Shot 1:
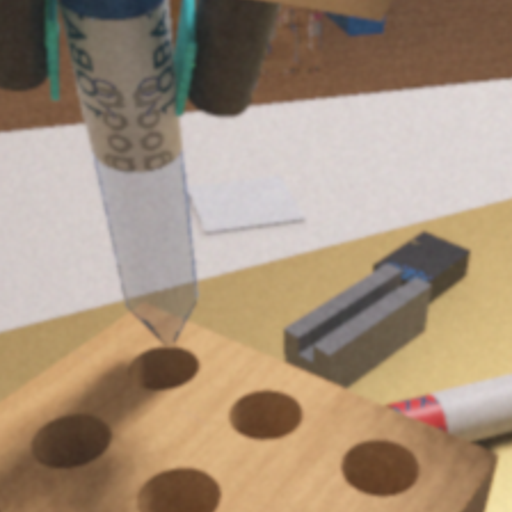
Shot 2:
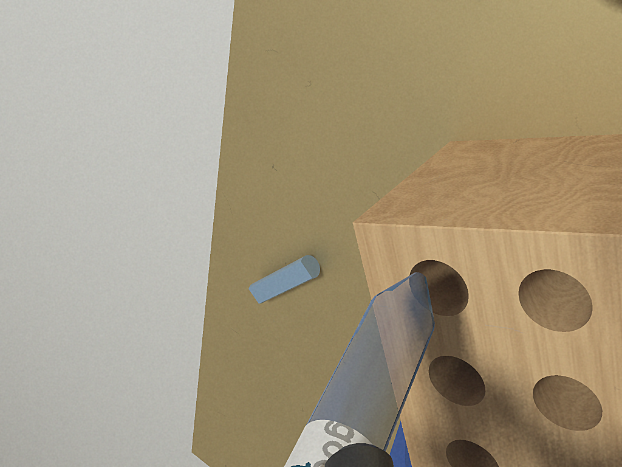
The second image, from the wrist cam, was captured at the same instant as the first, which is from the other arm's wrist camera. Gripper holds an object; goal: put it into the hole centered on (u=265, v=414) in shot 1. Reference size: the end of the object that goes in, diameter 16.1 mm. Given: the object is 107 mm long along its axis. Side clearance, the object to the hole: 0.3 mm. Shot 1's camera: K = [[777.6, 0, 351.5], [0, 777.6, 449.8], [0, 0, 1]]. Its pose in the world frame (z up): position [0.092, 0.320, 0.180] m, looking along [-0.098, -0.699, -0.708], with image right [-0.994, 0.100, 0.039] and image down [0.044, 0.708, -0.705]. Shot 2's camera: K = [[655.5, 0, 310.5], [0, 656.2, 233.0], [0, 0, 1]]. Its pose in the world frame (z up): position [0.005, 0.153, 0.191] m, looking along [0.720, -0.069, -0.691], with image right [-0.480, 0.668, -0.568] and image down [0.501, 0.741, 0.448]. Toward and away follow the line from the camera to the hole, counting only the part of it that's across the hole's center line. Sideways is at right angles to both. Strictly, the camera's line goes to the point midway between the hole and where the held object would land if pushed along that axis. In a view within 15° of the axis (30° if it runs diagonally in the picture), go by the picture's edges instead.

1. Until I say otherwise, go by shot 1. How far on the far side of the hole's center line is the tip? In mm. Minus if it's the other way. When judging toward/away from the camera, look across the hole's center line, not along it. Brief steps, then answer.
Shot 1: tip at (168, 338), hole at (265, 414)
Shot 2: tip at (418, 278), hole at (554, 301)
Let g be the gap along the axis, d the offset away from shot 1's camera, and s the offset to the right in shot 1
s ≈ -20.0 mm
In shot 1 it looks 19.0 mm out along the axis: 0.74 g + 0.67 d + 0.05 s = 19.0
In shot 2 it looks -30.1 mm across the axis (right is positive): -0.95 d + 0.31 s = -30.1
Solving: g = 4.2 mm, d = 25.2 mm
Answer: 25.2

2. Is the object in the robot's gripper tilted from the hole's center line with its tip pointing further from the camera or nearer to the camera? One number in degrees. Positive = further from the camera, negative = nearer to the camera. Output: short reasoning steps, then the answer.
If it were straight, the object would be seen about 54° from end-on
It's seen about 42° from end-on
Its tail end leans 54 - 42 = 12° nearer to the camera, so its tip points further from the camera
Answer: 12

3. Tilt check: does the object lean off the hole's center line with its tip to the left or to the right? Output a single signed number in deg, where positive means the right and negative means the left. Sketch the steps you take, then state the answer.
Tip at (168, 338)
50 mm back along its center line: (139, 157)
If it were straight, that would be at (135, 128)
The difference has a component of 3.3 px to the right
At about 5.48 px/mm, that's 3.3 / 5.48 = 0.6 mm
Its tail end leans asin(0.6 / 50) = 1° that way, so its tip points to the left
Answer: -1
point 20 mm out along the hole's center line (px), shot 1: (262, 342)
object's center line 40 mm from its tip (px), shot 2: (363, 398)
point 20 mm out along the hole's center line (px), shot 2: (524, 351)
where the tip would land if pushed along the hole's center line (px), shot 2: (426, 270)
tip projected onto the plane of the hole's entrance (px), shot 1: (170, 353)

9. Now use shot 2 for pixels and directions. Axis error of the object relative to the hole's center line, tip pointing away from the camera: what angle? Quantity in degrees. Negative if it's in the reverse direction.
-1

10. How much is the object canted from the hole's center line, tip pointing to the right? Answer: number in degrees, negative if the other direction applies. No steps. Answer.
-12

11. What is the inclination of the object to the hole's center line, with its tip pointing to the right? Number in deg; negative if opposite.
-12
